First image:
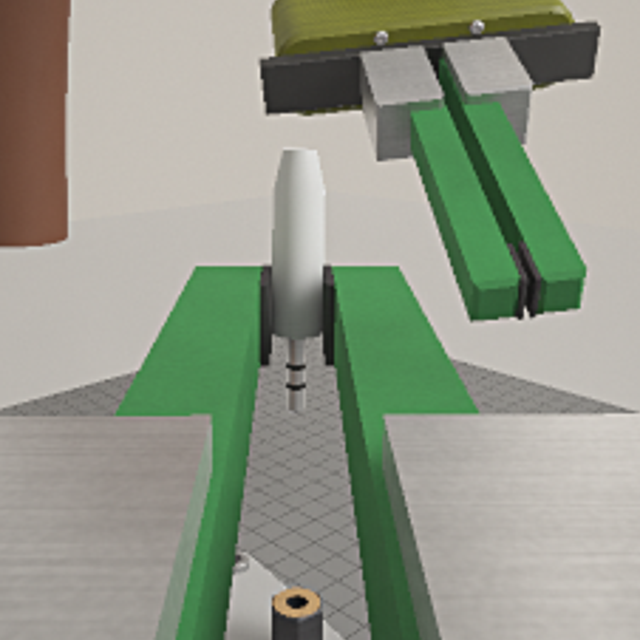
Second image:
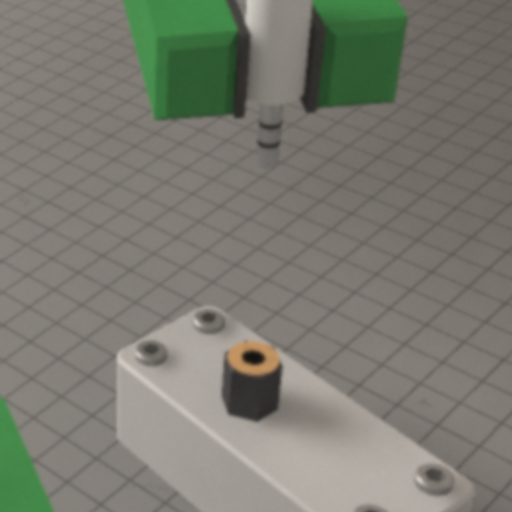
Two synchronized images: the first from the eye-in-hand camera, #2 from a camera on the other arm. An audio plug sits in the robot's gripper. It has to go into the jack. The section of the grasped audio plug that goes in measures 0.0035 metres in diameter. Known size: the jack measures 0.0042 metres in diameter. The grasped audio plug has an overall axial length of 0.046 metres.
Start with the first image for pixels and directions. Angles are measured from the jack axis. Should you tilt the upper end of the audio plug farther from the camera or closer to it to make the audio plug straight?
closer
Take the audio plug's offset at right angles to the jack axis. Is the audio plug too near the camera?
Yes
